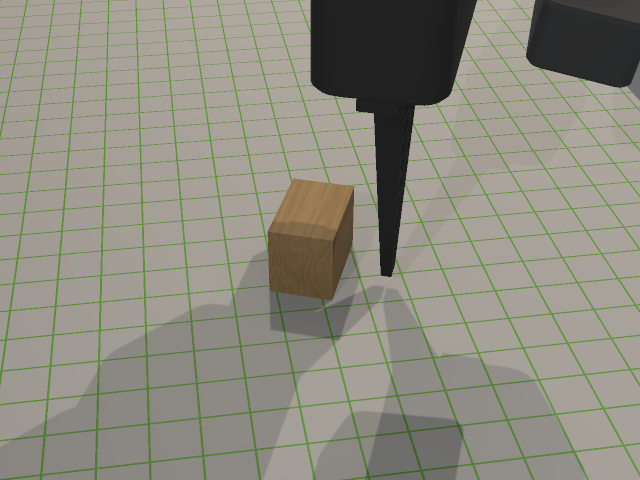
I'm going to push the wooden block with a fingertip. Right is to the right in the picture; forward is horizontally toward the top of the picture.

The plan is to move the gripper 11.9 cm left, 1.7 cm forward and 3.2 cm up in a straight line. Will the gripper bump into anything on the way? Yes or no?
Yes
